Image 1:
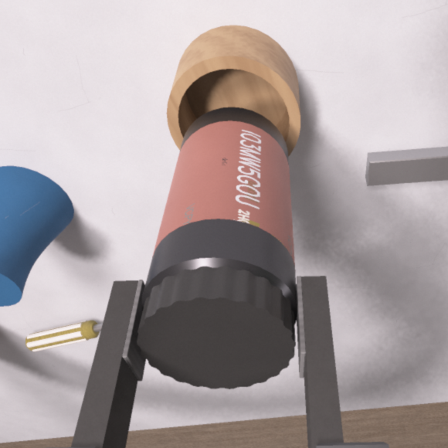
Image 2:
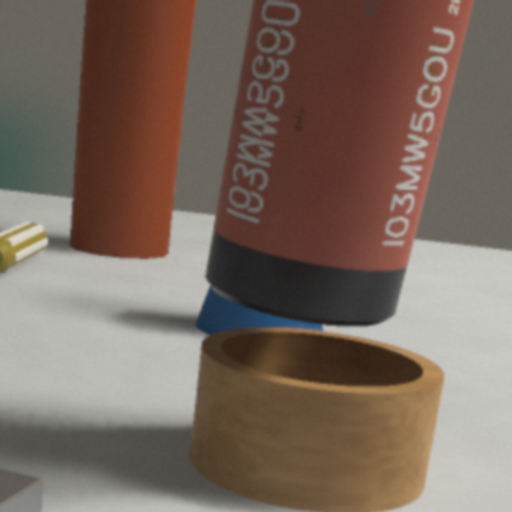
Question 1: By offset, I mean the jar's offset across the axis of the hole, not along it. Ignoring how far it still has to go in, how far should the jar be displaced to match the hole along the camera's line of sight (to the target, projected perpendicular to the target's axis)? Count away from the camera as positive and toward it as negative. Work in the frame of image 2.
-1.8 mm

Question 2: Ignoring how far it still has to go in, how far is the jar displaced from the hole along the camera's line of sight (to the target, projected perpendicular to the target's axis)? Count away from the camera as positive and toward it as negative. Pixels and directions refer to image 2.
+1.8 mm

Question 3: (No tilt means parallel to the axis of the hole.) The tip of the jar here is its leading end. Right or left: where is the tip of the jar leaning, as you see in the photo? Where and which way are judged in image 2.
left

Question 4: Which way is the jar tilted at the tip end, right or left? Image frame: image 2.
Left

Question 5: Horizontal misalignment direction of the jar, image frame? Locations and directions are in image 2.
left

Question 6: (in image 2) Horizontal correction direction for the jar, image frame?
right

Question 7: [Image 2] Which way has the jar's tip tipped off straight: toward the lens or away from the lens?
Away from the lens, by 2.3°.

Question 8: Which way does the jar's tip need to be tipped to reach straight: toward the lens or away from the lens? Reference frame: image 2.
Toward the lens, by 2.3°.
